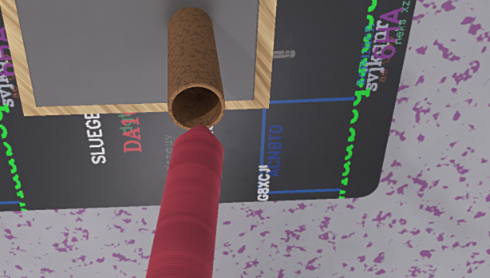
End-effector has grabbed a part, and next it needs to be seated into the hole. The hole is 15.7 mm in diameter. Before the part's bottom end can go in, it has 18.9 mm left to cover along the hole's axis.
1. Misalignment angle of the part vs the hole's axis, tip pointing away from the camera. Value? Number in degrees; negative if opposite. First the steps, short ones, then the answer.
Tip at (200, 132)
30 mm back along its center line: (189, 210)
If it were straight, that would be at (207, 208)
The difference has a component of 1.7 px away from the camera
At about 3.13 px/mm, that's 1.7 / 3.13 = 0.5 mm
Its rear end leans asin(0.5 / 30) = 1° that way, so its tip points toward the camera
Answer: -1
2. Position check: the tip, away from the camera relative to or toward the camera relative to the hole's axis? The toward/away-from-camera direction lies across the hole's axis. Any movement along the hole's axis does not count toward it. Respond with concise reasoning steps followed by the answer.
Tip at (200, 132), hole at (196, 108)
Gap along the axis ≈ 18.9 mm
Pushed straight in, it lands at (197, 96)
Its miss has a component of 11.4 px toward the camera
Scale that way ≈ 2.7 px/mm
Offset = 11.4 / 2.7 = 4.2 mm
Answer: toward
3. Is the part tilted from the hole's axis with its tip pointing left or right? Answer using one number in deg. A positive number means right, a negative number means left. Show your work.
Tip at (200, 132)
30 mm back along its center line: (189, 210)
If it were straight, that would be at (207, 208)
The difference has a component of 18.3 px left
At about 4.26 px/mm, that's 18.3 / 4.26 = 4.3 mm
Its rear end leans asin(4.3 / 30) = 8° that way, so its tip points right
Answer: +8
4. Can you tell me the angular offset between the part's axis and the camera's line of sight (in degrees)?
38 degrees
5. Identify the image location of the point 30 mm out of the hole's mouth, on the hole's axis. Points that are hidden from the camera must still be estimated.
(201, 170)
